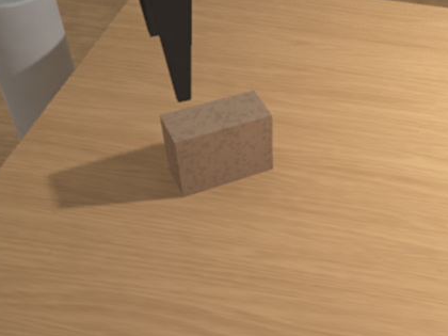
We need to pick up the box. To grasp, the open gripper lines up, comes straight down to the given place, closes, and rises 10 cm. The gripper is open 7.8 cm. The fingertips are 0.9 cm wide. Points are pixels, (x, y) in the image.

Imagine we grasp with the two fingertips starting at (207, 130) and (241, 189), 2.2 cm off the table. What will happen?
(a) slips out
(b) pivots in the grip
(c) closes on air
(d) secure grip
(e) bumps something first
d
